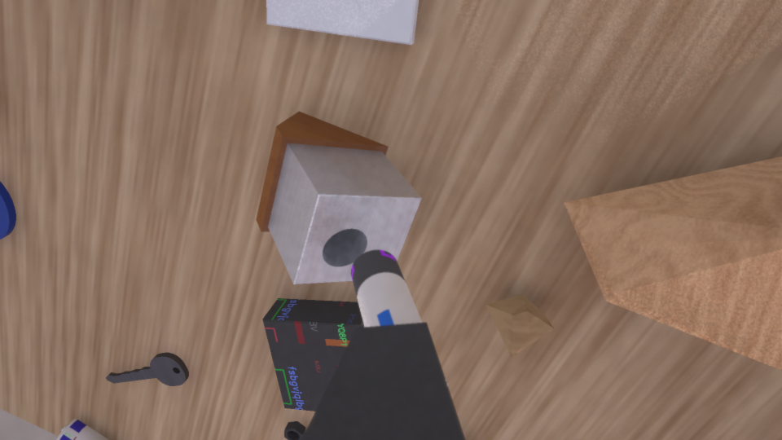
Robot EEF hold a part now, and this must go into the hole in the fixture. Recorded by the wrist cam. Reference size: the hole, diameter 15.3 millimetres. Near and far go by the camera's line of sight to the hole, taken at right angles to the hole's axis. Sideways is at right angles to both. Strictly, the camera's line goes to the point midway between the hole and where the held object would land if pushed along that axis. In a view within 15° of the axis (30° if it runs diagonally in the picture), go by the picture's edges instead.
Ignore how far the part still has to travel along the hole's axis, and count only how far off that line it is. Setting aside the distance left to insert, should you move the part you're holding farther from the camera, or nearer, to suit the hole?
Farther

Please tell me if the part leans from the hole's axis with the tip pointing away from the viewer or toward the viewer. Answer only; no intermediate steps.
away

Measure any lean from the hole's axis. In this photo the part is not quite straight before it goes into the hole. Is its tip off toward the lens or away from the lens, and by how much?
Away from the lens, 13.5°

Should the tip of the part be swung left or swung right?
It should be swung left.

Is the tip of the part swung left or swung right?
It's swung right.
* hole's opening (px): (345, 248)
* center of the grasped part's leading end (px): (374, 269)
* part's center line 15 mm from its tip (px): (384, 299)
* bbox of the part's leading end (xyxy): [350, 249, 397, 289]
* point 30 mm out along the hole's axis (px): (384, 313)
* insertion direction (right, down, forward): [-0.42, -0.57, 0.70]
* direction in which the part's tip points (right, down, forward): [-0.21, -0.48, 0.85]
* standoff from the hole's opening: 14.9 mm
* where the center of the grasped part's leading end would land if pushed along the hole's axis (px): (355, 239)
